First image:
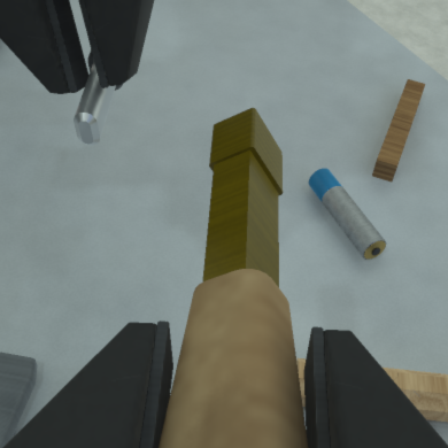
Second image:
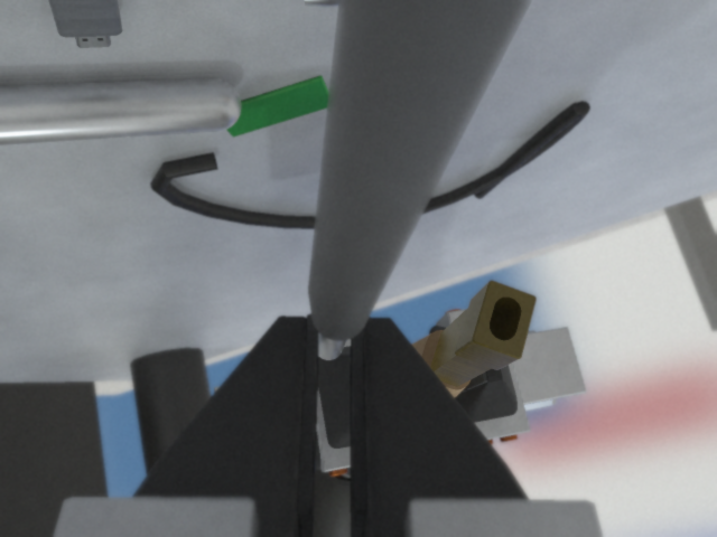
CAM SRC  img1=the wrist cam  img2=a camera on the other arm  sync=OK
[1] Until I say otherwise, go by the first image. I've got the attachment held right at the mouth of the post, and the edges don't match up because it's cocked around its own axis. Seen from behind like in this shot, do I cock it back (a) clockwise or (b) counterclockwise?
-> a
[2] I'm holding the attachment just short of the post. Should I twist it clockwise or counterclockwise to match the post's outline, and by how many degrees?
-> Clockwise, 29 degrees.
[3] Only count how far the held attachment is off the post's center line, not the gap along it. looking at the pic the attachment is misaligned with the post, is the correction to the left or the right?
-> to the left
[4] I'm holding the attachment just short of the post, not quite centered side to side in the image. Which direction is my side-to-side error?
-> Rightward.
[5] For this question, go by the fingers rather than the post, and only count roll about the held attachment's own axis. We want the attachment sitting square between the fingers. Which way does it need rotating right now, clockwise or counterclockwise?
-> It needs rotating clockwise, by 30°.
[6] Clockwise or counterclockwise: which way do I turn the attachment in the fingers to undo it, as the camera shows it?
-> clockwise
